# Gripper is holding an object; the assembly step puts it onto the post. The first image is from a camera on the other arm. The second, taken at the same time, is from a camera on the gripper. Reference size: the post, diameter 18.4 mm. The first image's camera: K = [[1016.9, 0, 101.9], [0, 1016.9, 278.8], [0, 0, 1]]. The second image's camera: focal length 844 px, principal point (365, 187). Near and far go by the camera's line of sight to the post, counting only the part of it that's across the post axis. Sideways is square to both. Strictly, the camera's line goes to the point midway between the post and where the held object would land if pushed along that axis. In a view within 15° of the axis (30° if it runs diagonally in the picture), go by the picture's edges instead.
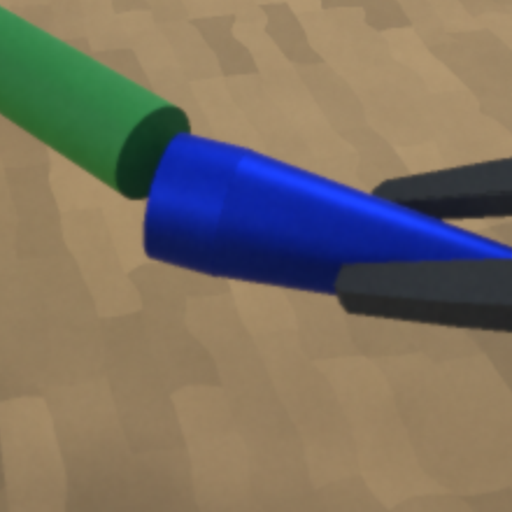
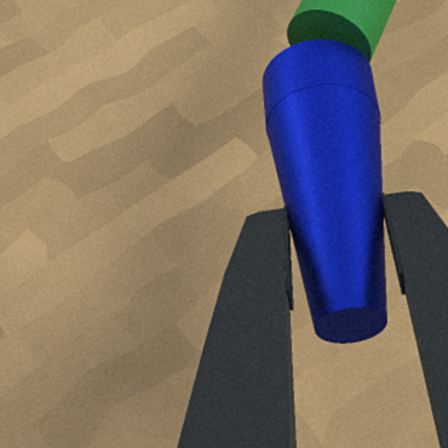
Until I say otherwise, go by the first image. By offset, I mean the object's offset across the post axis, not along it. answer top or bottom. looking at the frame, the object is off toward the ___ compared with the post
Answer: bottom

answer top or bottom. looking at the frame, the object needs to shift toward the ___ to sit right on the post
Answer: top

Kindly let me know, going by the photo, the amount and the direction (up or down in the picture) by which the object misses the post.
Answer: Down, 5.0 mm

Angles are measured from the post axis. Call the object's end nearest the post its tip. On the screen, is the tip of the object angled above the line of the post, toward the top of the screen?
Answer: No

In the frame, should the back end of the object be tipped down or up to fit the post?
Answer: down

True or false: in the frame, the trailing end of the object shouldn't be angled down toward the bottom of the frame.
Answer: False

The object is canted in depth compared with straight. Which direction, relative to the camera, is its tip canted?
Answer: Toward the camera

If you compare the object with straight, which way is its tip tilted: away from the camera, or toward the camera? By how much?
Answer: Toward the camera, 18.5 degrees

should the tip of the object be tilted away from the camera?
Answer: yes

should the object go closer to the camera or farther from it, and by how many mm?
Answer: closer to the camera, 3.1 mm

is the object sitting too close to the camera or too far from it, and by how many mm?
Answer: too far from the camera, 3.1 mm
